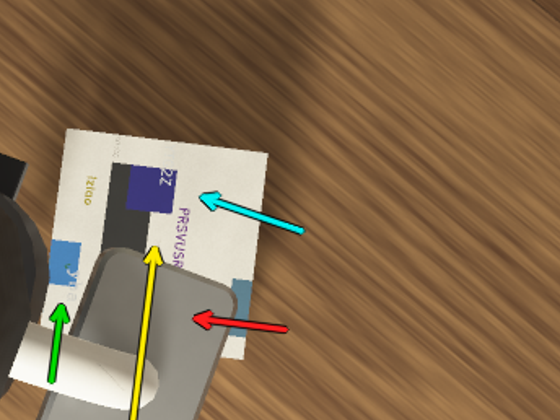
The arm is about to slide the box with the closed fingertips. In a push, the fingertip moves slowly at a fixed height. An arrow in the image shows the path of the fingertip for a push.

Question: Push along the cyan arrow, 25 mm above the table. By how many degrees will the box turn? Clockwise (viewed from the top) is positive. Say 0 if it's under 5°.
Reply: -19
